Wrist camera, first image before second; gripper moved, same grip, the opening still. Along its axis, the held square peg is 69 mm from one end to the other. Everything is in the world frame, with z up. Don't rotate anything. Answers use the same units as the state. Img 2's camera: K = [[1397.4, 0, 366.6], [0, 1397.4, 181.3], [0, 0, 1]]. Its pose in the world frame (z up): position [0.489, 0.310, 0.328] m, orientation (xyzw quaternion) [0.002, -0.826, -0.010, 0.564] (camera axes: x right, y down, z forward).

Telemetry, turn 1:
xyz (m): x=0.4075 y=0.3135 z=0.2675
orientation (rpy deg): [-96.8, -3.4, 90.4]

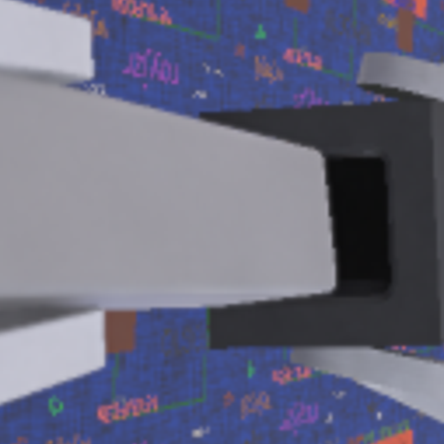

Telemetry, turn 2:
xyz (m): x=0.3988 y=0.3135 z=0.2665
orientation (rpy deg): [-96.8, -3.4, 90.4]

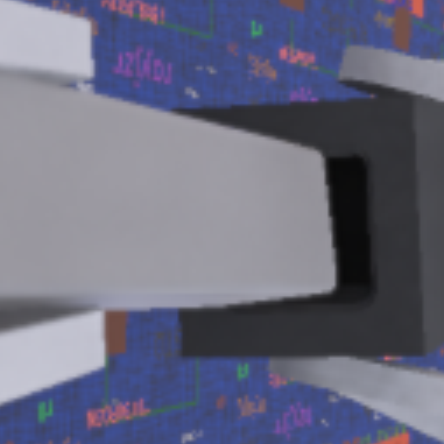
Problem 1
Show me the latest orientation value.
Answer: [-96.8, -3.4, 90.4]
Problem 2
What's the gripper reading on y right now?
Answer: 0.3135
